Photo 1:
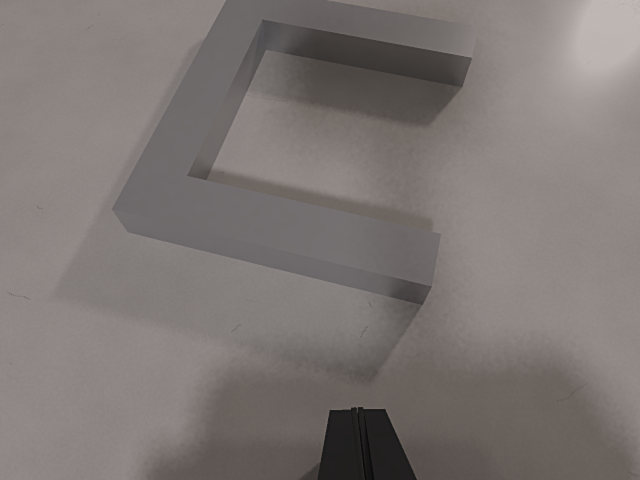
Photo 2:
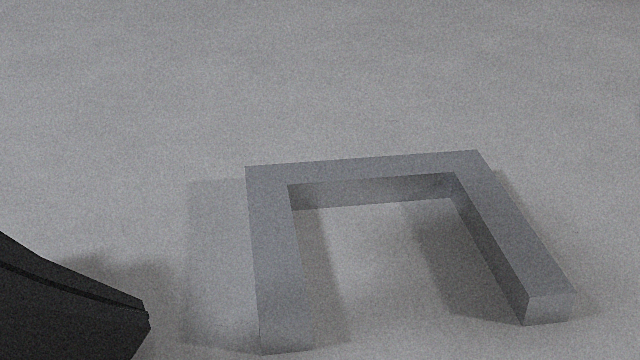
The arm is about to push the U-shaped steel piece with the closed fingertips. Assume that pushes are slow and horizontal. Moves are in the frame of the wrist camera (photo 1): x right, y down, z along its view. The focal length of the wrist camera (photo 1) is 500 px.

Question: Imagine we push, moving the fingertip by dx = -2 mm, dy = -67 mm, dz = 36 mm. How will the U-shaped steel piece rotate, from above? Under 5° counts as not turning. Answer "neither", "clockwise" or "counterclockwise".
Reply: counterclockwise
